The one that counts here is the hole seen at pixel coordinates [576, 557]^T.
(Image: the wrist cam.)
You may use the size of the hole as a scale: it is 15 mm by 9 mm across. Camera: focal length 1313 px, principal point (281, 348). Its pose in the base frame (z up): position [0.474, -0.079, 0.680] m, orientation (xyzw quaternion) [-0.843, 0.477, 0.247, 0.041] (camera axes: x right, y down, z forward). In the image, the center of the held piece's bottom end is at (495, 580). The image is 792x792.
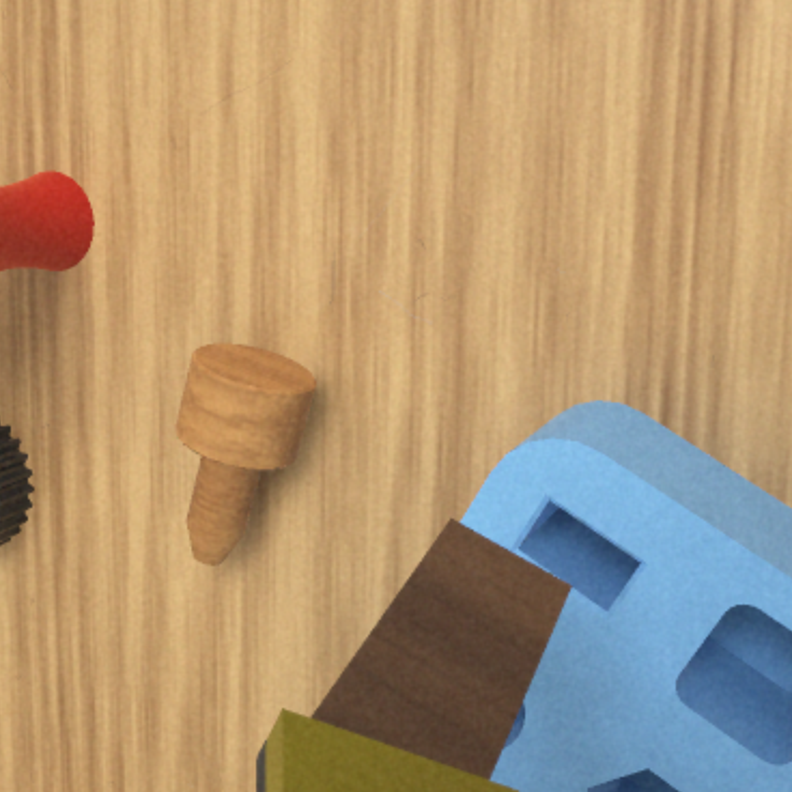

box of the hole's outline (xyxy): [516, 501, 639, 613]
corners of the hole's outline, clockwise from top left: (547, 501), (639, 564), (605, 613), (516, 550)
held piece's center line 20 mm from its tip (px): (447, 665)
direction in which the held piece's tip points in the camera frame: [0.37, -0.25, 0.89]
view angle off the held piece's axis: 28°
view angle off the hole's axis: 24°
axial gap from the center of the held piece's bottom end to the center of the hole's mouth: 43 mm
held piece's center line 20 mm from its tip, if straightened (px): (430, 647)
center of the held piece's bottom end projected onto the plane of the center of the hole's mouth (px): (592, 480)
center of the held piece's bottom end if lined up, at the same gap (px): (477, 675)
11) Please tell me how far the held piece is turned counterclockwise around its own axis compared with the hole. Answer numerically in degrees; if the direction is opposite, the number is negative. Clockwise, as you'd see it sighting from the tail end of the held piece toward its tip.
+4
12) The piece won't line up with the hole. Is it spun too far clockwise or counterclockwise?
It's spun 4° too far counterclockwise.
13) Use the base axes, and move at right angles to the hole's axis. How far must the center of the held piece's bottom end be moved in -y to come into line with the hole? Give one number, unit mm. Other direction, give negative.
+4
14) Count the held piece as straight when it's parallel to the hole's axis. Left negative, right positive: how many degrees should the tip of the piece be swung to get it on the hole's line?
5°
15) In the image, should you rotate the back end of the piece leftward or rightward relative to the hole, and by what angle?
Leftward, 5°
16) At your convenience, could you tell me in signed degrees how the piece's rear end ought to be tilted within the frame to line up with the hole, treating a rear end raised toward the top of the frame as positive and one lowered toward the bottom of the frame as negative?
+5°
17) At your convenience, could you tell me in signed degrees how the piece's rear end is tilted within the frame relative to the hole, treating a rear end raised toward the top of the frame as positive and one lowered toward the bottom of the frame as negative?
-5°
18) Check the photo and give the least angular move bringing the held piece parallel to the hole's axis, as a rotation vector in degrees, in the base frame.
[-7, 2, 0]
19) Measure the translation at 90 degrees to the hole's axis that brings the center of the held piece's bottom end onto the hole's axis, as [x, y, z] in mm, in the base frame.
[-10.9, -3.9, 0.0]
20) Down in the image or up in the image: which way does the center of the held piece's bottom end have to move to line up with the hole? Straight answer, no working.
down
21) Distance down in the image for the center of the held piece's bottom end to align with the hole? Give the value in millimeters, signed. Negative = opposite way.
+11
